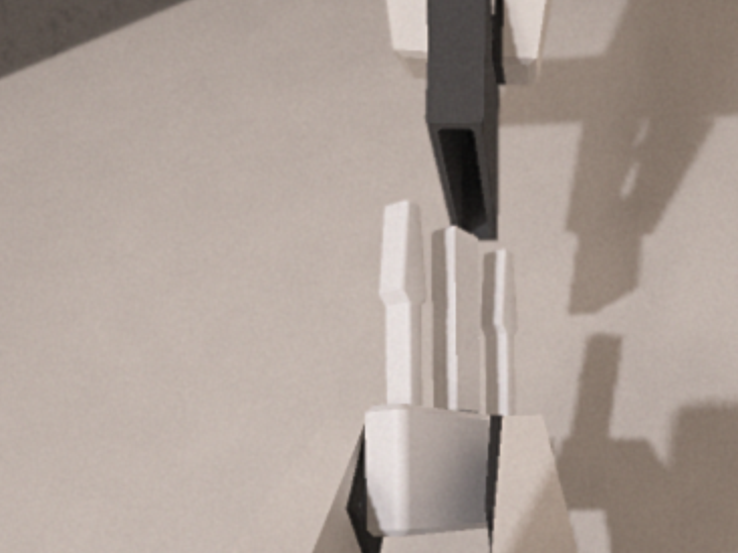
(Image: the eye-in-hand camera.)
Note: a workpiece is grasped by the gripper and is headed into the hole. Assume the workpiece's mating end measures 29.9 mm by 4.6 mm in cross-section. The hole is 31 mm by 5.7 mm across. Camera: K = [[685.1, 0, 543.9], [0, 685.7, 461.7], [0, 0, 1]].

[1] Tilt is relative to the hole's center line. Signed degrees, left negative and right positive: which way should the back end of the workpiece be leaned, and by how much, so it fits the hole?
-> -2°
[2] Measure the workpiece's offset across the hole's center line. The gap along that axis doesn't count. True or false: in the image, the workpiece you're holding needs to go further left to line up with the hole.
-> False
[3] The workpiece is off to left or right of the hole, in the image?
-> Left
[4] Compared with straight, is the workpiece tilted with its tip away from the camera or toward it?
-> It's tilted with its tip toward the camera.
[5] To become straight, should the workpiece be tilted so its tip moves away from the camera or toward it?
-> It should be tilted so its tip moves away from the camera.
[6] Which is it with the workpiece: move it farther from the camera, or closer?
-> Move it farther from the camera, 7.5 mm.
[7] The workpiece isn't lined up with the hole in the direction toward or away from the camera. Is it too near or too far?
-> Too near
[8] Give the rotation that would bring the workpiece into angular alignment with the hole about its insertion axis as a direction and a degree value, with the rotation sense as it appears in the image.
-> clockwise 31 deg
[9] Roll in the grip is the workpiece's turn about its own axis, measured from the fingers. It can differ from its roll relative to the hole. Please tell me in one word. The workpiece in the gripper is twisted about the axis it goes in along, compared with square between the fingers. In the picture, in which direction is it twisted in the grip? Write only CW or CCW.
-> CCW
